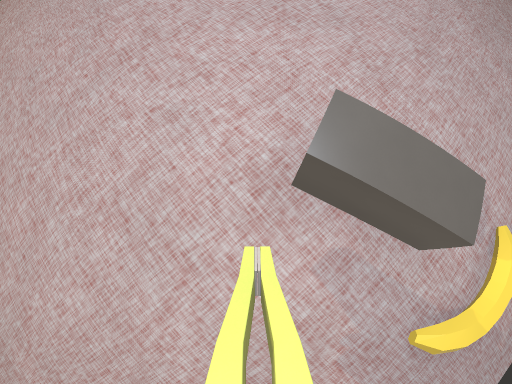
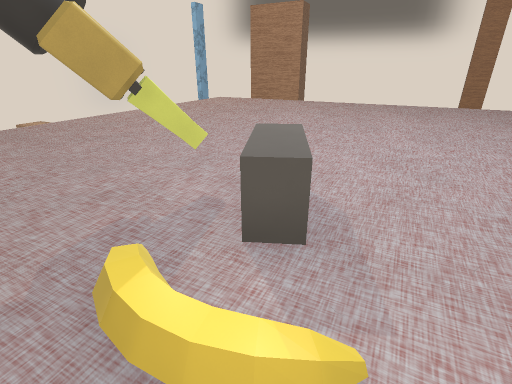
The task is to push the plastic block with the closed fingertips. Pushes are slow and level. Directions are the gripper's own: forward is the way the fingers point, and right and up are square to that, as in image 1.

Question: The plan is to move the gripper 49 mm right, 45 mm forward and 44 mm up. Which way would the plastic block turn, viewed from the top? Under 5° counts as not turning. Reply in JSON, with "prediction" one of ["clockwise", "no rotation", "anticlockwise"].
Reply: {"prediction": "clockwise"}

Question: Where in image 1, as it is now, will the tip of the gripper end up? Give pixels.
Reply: (340, 147)

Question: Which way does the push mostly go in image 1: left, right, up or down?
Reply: up

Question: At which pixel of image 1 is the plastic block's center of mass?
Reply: (389, 182)

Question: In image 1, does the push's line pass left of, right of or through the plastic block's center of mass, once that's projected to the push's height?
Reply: Left of it

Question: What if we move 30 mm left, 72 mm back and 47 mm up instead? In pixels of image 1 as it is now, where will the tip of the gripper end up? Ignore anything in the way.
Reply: (126, 344)

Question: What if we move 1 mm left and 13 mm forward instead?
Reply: (256, 243)

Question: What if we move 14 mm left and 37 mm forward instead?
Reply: (235, 217)

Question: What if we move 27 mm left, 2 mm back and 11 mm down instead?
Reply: (207, 277)

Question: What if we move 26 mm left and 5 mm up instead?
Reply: (207, 253)
